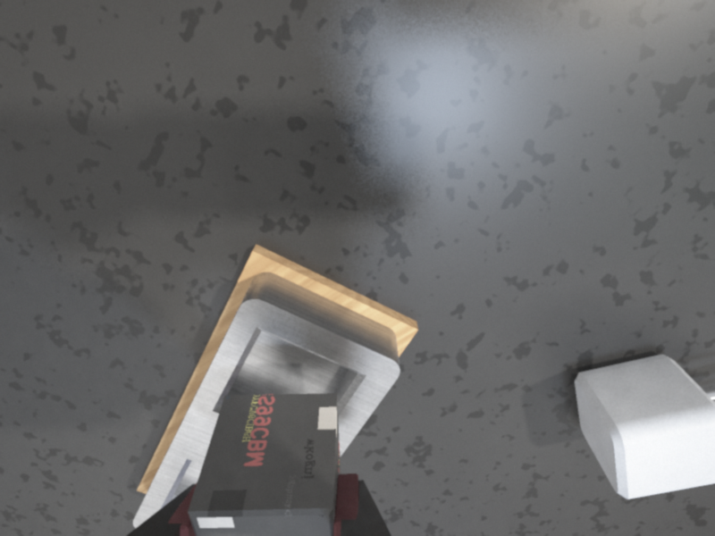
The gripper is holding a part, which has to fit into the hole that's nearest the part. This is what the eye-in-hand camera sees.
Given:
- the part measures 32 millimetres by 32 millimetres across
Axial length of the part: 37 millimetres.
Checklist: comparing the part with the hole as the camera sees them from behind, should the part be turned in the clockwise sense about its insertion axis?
Yes

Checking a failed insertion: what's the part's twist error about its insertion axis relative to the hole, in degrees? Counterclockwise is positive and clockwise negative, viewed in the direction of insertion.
29°

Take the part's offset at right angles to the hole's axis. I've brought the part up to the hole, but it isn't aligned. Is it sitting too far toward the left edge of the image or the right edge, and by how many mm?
The right edge, 2.0 mm

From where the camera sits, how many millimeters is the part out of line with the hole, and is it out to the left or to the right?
2.0 mm, to the right

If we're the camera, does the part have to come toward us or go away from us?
toward us

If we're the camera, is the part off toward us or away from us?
away from us

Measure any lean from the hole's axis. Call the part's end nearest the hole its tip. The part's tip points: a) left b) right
a

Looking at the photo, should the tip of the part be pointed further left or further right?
It should be pointed further right.

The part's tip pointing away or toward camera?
toward

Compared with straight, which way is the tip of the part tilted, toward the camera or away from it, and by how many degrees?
Toward the camera, 3°
